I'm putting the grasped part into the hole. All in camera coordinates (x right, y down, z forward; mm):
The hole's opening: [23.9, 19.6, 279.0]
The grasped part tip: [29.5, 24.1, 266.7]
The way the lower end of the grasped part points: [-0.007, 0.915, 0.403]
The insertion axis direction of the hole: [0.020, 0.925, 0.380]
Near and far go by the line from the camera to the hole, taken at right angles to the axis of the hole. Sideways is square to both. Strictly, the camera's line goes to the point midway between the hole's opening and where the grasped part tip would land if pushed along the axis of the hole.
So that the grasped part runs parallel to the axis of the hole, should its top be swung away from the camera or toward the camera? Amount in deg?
Away, 1 degree

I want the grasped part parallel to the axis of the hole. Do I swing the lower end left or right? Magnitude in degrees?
Right, 2 degrees

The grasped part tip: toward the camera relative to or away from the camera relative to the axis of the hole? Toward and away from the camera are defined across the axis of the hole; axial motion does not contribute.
Toward

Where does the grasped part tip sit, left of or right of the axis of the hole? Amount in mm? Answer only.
Right, 7 mm
